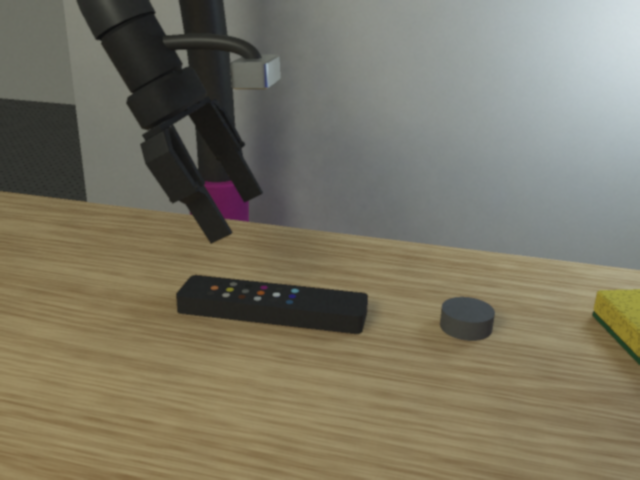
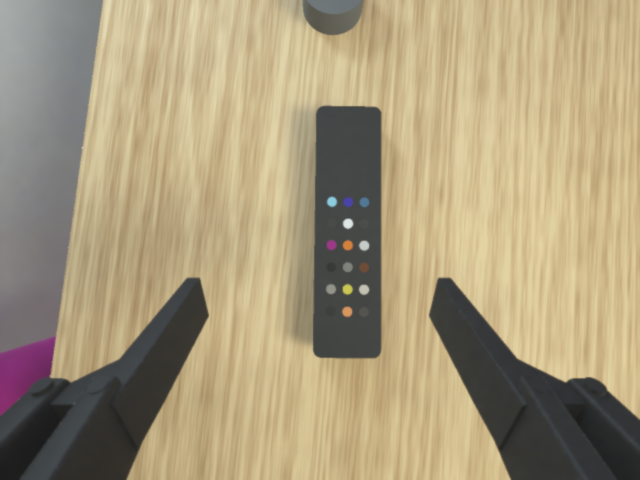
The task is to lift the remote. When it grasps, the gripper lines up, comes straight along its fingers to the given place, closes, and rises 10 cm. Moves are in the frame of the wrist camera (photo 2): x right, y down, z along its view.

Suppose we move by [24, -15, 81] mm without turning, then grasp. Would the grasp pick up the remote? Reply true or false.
true
